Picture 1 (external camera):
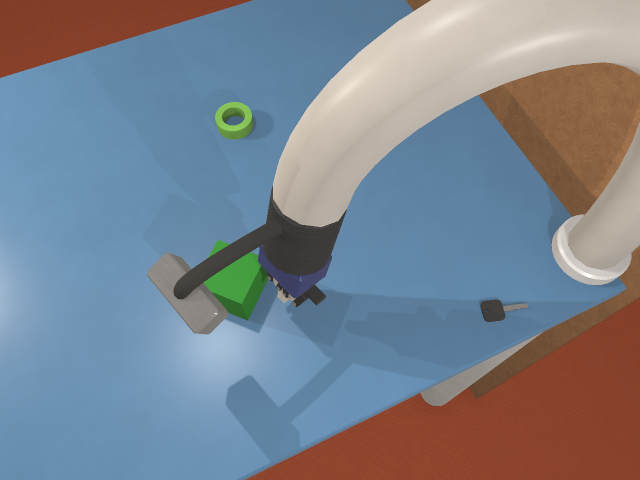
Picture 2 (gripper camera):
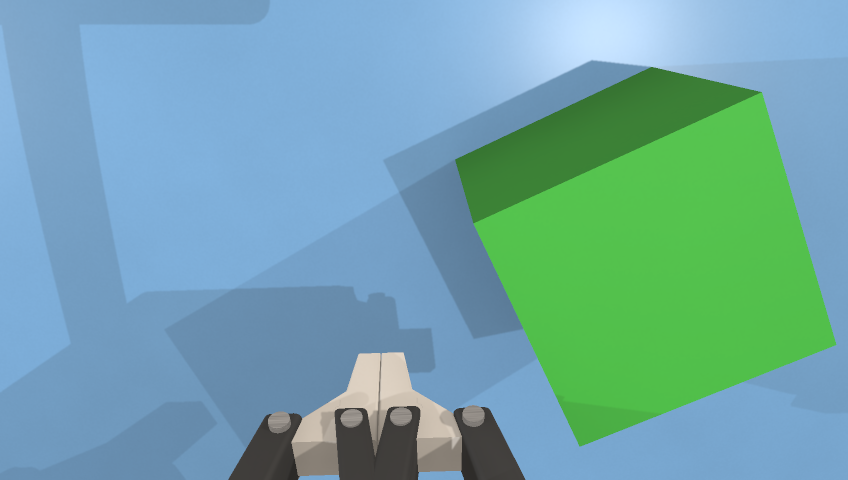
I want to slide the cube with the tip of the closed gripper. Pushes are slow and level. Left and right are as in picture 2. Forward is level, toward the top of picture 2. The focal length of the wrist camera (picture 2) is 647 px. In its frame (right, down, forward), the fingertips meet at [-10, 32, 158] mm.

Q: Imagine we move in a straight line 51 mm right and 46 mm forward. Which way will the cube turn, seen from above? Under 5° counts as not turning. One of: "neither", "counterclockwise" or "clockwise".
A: clockwise

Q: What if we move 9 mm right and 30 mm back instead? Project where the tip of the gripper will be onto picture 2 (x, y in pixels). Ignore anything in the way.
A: [420, 469]

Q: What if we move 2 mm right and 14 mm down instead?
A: [390, 342]
